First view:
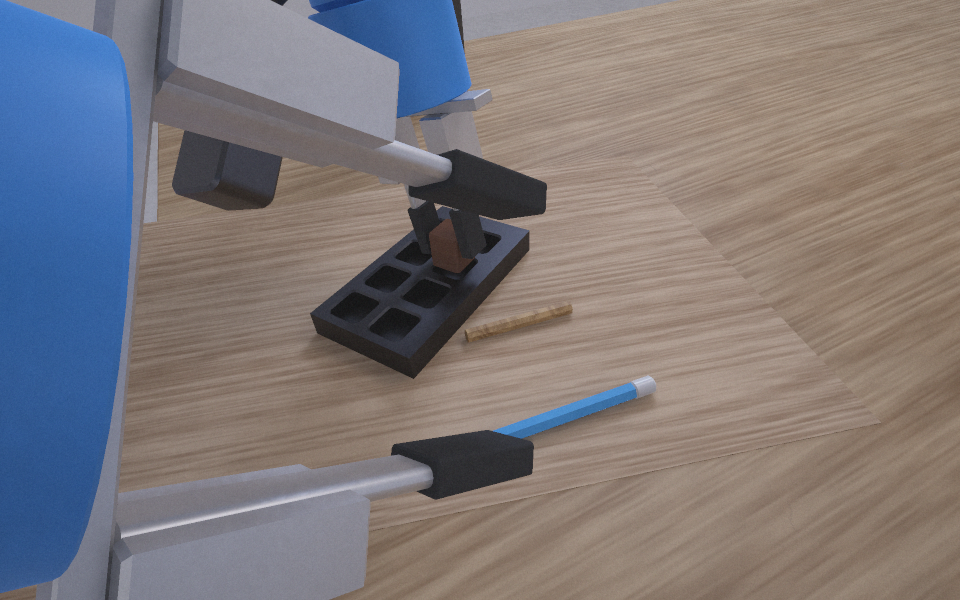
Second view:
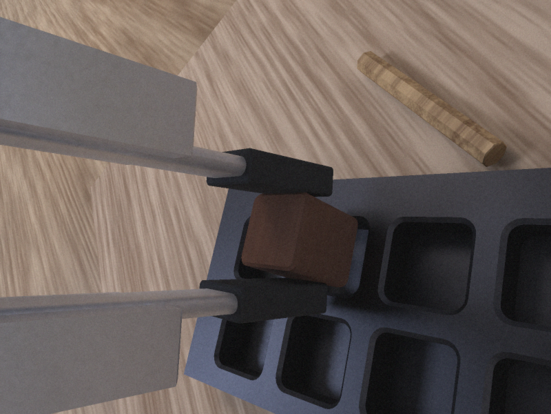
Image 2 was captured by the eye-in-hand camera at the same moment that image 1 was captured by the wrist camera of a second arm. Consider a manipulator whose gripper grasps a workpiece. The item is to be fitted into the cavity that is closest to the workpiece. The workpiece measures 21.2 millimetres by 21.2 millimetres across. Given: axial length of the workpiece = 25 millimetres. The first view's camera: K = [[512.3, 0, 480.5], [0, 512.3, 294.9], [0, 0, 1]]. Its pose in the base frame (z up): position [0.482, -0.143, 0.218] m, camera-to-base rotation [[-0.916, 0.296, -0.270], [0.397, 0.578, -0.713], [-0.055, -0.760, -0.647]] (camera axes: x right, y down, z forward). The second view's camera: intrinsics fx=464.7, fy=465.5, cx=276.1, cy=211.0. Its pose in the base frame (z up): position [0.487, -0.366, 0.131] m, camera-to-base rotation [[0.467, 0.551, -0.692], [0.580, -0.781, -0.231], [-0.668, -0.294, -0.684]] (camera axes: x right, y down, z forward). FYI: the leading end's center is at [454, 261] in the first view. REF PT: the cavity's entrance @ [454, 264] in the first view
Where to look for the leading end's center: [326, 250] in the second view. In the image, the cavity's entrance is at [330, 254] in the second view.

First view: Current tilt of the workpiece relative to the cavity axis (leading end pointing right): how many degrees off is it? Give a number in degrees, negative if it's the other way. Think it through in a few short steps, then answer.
Leading end at [454, 261]
20 mm back along its center line: [451, 235]
If it were straight, that would be at [451, 235]
The difference has a component of 0.0 px left
At about 1.6 px/mm, that's 0.0 / 1.6 = 0.0 mm
Its back end leans asin(0.0 / 20) = 0° that way
Final answer: 0
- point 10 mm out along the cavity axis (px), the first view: [452, 252]
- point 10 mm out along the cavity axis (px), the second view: [311, 246]
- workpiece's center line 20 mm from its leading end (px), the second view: [283, 233]
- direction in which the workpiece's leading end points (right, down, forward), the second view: [0.67, 0.29, 0.68]
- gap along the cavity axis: 3.2 mm
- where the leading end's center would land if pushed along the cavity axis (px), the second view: [332, 252]
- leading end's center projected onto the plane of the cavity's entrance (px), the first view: [454, 265]
